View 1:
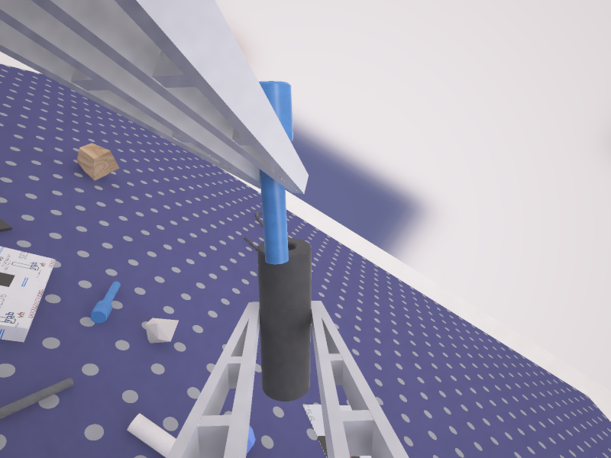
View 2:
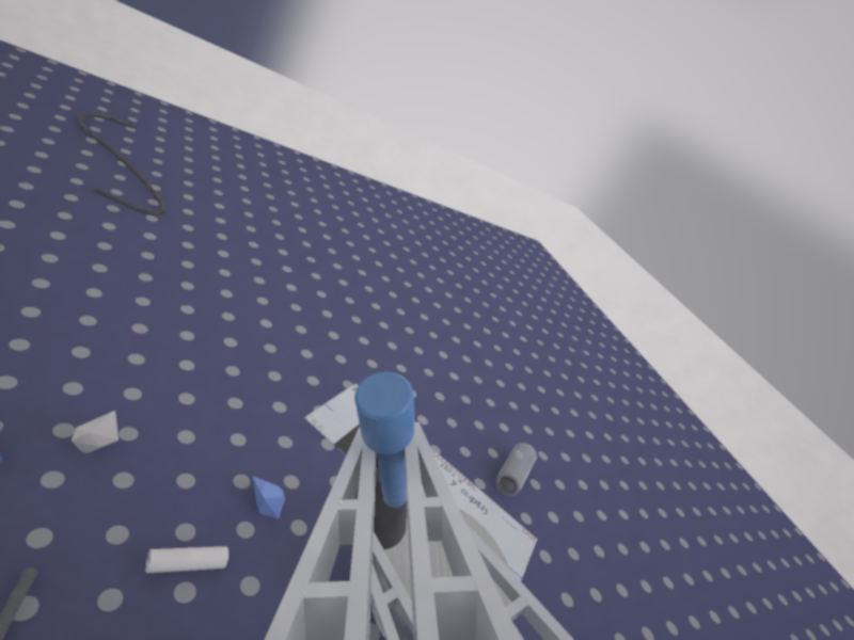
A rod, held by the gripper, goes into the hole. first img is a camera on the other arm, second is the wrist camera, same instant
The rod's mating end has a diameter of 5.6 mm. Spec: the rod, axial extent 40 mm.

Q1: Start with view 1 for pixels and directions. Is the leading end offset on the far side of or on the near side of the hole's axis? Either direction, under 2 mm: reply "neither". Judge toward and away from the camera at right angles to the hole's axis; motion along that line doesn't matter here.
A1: near side
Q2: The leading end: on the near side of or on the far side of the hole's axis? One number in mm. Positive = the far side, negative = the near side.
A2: -10.7
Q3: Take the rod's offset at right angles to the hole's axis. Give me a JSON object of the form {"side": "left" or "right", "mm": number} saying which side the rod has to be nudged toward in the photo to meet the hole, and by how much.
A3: {"side": "right", "mm": 2.0}
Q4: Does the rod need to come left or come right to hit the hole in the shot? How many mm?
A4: Right, 2.0 mm
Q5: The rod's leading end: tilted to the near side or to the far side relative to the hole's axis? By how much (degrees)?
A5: near side, 3°
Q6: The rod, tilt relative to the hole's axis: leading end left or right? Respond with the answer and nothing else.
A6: right
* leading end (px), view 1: (276, 260)
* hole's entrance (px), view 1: (284, 246)
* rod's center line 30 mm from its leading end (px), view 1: (269, 131)
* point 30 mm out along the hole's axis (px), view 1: (283, 131)
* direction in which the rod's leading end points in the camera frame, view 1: [0.03, 0.97, 0.25]
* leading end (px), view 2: (395, 495)
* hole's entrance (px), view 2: (379, 455)
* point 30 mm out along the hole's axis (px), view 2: (377, 383)
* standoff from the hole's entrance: 0.3 mm
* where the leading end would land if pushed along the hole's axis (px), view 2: (395, 496)
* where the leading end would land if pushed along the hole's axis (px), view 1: (277, 261)
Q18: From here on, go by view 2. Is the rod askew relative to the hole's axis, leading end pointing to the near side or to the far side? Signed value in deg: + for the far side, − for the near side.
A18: -1
